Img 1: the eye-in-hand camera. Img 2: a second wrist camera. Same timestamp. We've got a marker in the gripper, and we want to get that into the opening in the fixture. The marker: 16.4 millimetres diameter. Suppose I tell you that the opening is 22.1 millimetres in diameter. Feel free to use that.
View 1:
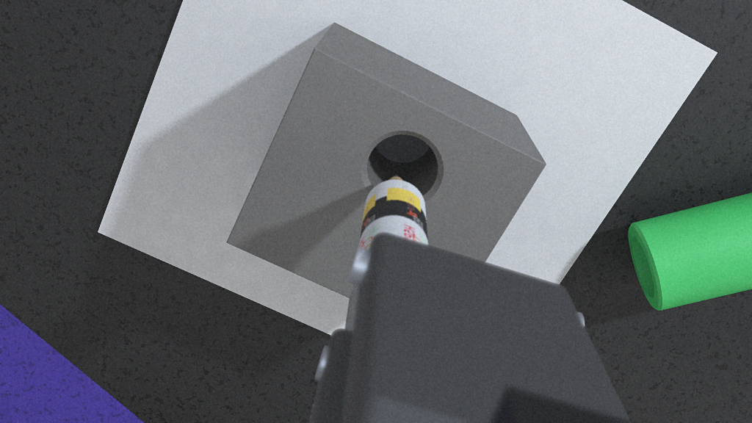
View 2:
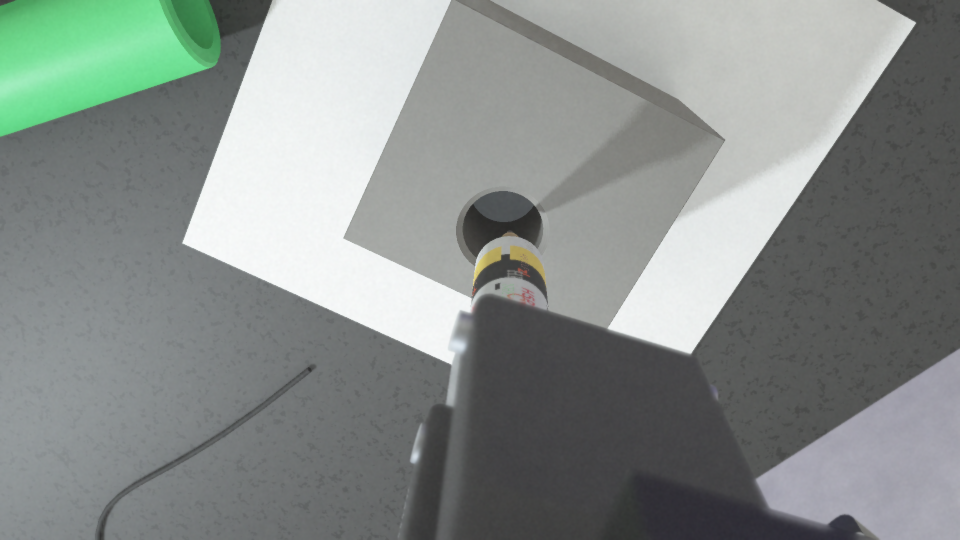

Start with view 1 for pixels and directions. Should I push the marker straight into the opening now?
Yes. It's lined up and straight, so push it straight in.
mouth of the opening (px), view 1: [402, 170]
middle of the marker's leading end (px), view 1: [395, 177]
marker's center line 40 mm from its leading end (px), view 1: [394, 229]
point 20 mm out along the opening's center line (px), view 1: [402, 193]
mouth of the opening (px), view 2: [502, 231]
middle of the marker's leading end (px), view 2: [509, 233]
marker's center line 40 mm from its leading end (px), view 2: [509, 293]
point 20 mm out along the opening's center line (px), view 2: [502, 258]
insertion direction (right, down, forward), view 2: [0.03, -0.37, 0.93]
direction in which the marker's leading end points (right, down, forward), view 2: [0.04, -0.38, 0.93]
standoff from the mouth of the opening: 3.7 mm
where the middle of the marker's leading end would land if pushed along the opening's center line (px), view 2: [509, 228]
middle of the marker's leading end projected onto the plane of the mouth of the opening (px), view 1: [396, 173]

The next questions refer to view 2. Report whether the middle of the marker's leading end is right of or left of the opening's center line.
right

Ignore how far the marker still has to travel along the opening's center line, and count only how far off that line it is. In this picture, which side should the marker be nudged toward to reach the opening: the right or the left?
It should be nudged toward the left.
